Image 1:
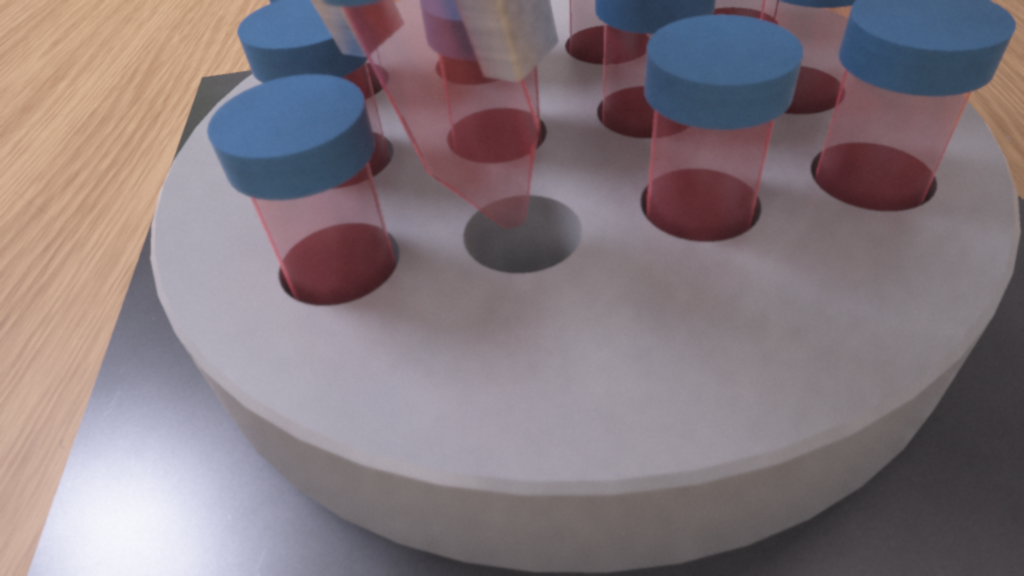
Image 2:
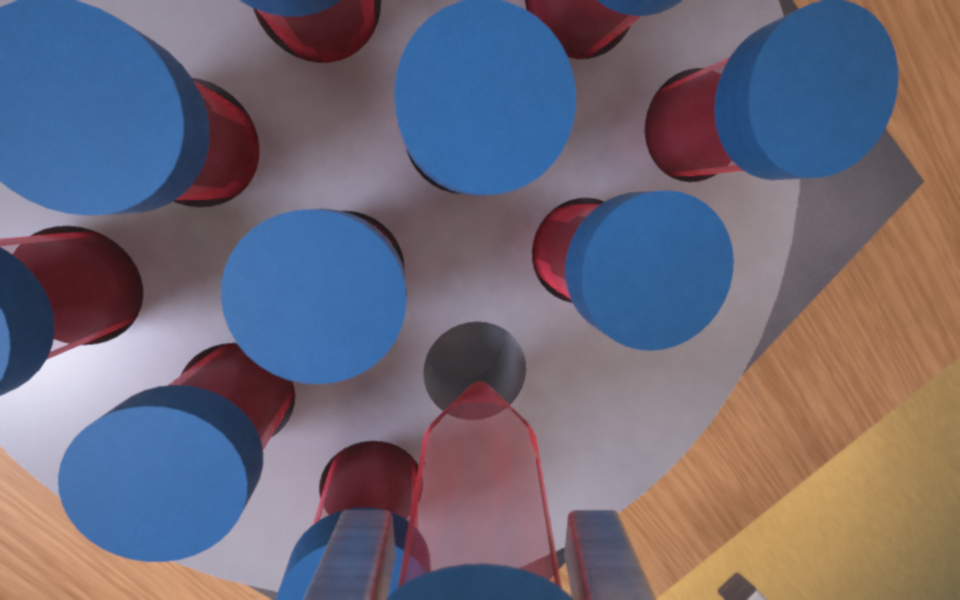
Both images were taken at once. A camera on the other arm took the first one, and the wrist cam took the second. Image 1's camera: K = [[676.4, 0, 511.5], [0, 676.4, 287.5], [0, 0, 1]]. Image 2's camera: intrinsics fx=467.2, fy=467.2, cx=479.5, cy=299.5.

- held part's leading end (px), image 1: x=513, y=218
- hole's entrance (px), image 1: x=522, y=232
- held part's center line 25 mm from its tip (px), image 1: x=479, y=139
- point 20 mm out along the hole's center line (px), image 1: x=516, y=168
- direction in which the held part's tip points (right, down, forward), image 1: [0.30, 0.63, 0.72]
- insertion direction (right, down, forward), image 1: [0.08, 0.70, 0.71]
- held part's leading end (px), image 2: x=479, y=391
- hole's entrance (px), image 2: x=475, y=371
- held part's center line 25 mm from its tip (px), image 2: x=479, y=451
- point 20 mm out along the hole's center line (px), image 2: x=486, y=399
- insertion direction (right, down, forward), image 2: [-0.14, -0.20, 0.97]
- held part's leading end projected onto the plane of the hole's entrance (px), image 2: x=476, y=382
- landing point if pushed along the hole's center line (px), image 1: x=515, y=239
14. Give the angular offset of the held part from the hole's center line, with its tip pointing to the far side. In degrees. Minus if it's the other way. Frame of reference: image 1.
2.6
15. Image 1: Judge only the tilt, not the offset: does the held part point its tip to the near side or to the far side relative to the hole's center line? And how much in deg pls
2.6 degrees to the far side
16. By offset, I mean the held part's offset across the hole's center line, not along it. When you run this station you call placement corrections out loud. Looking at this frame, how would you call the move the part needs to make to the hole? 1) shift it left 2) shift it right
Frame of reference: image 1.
2
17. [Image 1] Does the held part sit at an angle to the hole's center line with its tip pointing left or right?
right
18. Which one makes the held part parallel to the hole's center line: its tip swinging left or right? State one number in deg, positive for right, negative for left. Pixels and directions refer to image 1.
-13.3
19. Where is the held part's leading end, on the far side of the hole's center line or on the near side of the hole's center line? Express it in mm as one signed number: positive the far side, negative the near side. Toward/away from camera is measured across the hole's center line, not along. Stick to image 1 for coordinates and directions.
-3
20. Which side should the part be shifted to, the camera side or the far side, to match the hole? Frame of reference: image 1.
The far side, 3 mm.
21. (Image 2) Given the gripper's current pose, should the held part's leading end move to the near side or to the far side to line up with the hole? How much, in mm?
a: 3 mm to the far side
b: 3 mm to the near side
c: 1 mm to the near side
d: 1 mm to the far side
b
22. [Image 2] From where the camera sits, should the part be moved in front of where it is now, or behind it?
in front
